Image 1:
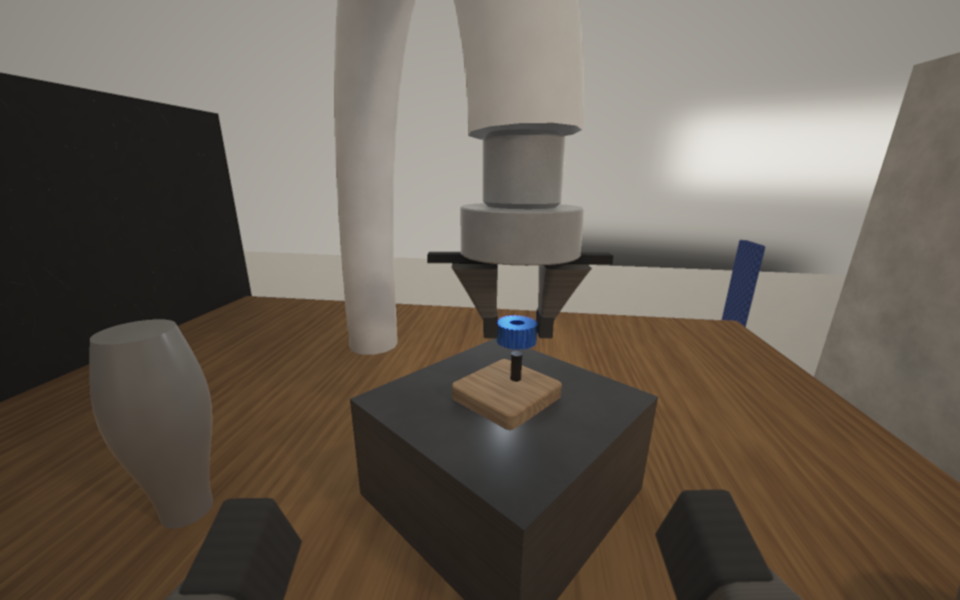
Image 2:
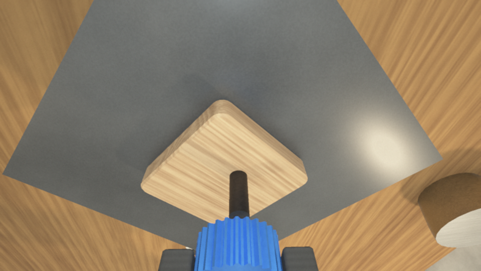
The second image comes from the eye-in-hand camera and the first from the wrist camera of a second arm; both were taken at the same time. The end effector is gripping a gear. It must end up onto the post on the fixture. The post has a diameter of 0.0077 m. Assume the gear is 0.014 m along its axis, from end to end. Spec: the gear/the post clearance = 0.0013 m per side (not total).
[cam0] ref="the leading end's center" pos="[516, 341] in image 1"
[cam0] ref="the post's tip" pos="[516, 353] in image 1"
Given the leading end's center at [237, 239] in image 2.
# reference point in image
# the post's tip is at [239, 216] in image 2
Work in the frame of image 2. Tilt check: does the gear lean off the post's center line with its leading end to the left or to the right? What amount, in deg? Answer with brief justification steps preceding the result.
Leading end at [237, 239]
10 mm back along its center line: [238, 270]
If it were straight, that would be at [238, 270]
The difference has a component of 0.3 px to the left
At about 3.25 px/mm, that's 0.3 / 3.25 = 0.1 mm
Its tail end leans asin(0.1 / 10) = 1° that way, so its leading end points to the right
Answer: Right, 1 degree
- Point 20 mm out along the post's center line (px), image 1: [518, 326]
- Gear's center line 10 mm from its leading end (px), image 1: [516, 327]
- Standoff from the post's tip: 8.6 mm
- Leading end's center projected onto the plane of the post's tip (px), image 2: [237, 216]
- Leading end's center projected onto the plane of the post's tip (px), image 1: [515, 353]
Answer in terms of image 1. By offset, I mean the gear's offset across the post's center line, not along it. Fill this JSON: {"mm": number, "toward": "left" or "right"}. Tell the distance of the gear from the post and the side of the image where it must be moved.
{"mm": 0.7, "toward": "right"}
